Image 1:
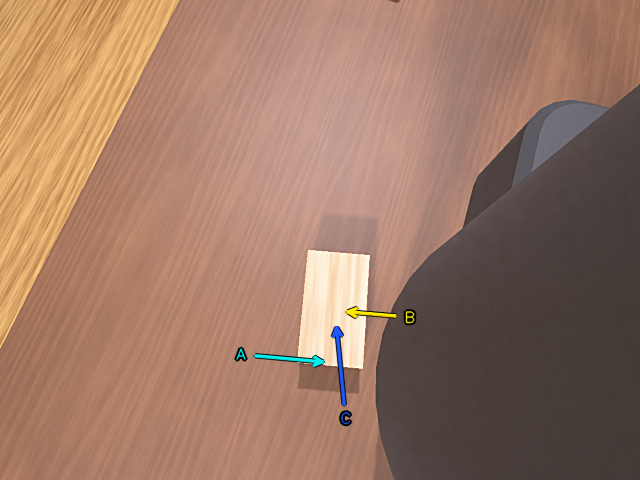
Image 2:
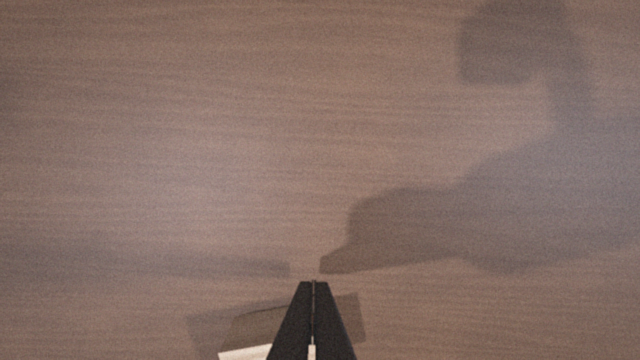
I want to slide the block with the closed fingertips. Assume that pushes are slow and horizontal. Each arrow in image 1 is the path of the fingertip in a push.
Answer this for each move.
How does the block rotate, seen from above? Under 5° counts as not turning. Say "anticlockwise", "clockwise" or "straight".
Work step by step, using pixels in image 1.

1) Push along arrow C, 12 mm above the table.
Center of mass: (333, 309)
Path: (344, 404) to (336, 327)
The line of the push goes through the center of mass.
That leaves almost no lever to turn it.
Answer: straight
